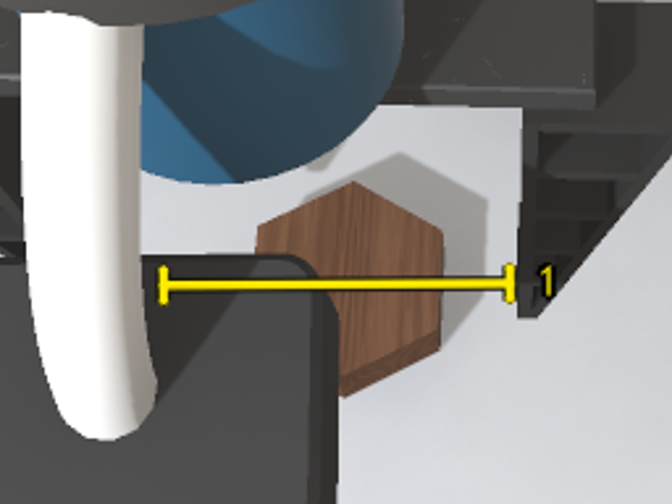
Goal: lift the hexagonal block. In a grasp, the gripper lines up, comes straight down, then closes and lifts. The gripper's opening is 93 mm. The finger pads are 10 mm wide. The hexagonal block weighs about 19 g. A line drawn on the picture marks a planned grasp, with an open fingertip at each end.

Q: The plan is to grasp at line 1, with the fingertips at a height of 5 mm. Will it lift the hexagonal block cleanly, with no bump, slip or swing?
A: Yes
